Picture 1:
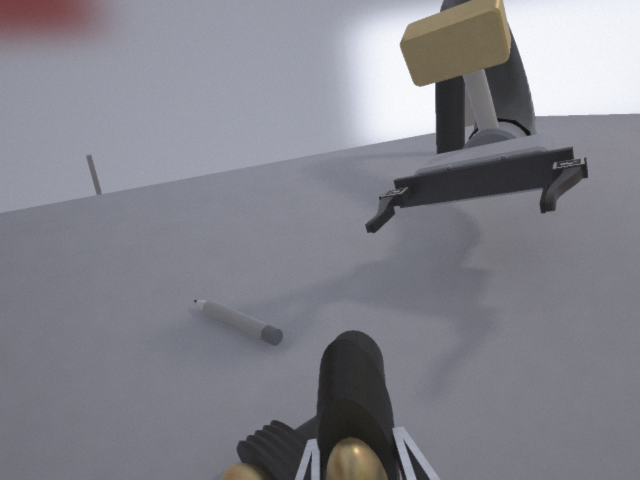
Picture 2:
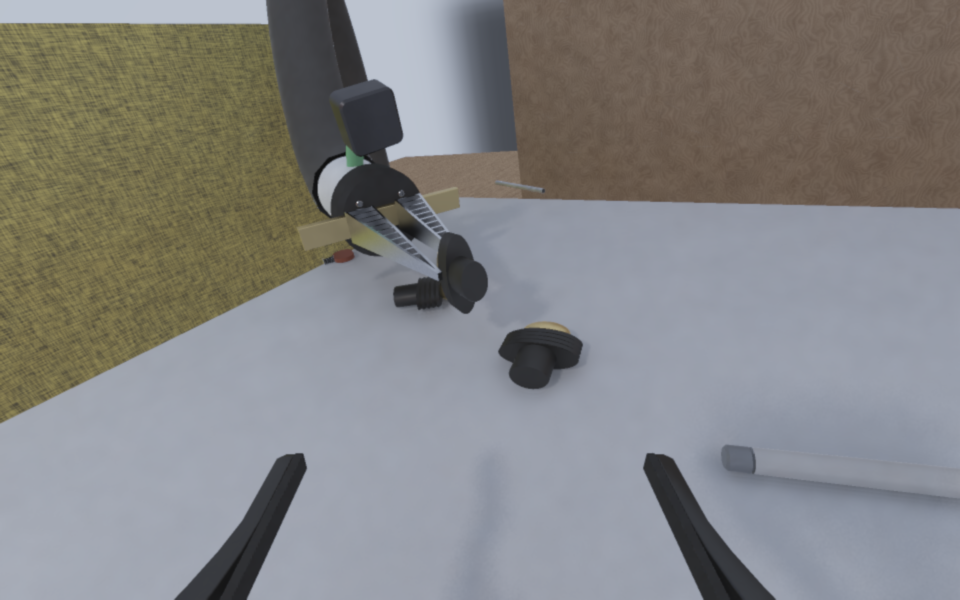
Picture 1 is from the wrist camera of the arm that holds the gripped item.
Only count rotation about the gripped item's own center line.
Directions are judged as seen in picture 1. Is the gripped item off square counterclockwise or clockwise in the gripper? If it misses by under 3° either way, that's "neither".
Counterclockwise

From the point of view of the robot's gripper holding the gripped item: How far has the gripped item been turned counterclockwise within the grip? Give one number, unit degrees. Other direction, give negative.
5

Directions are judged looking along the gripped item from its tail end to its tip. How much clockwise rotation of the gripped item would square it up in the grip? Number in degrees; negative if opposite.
5

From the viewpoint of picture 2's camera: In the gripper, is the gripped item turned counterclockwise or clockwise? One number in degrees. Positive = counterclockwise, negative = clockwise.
-5
